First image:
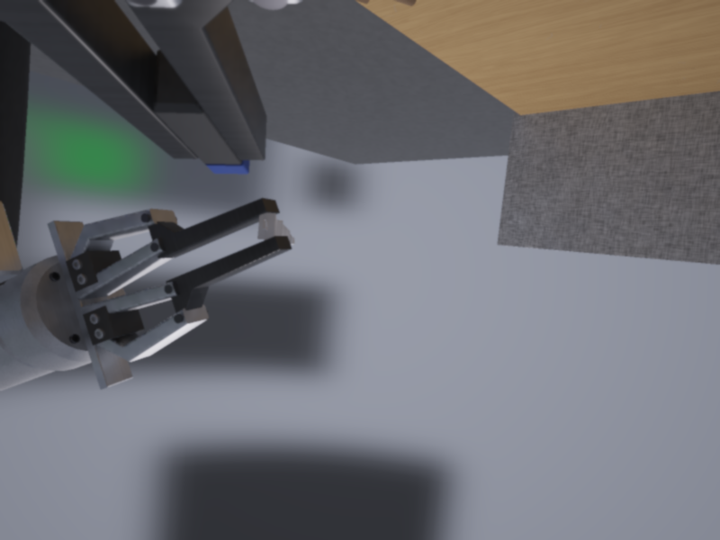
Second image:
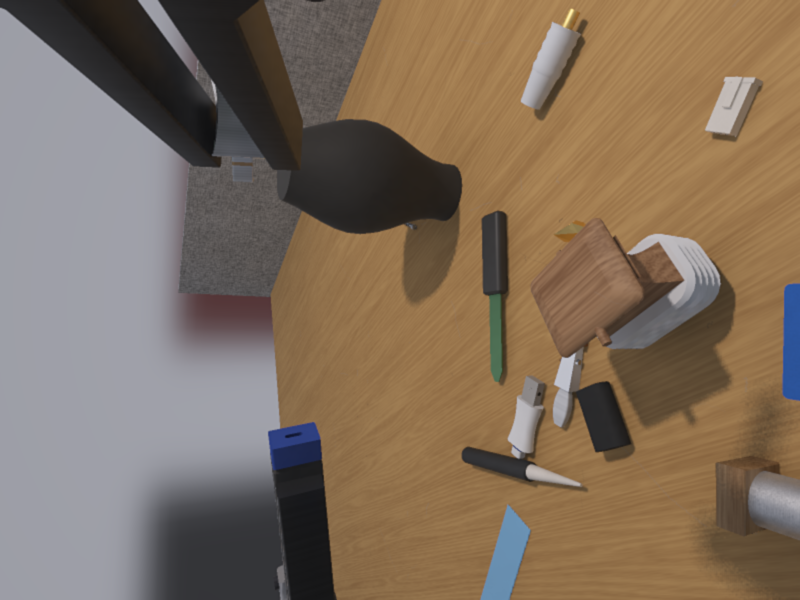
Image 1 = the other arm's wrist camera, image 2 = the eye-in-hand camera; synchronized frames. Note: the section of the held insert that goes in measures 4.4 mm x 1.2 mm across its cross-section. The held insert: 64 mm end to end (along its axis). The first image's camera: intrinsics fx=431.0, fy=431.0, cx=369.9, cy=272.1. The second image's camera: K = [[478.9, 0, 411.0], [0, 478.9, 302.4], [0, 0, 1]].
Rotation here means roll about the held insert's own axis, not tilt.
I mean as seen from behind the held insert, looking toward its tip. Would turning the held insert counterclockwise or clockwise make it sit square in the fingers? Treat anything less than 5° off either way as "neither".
clockwise

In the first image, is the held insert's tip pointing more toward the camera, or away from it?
toward
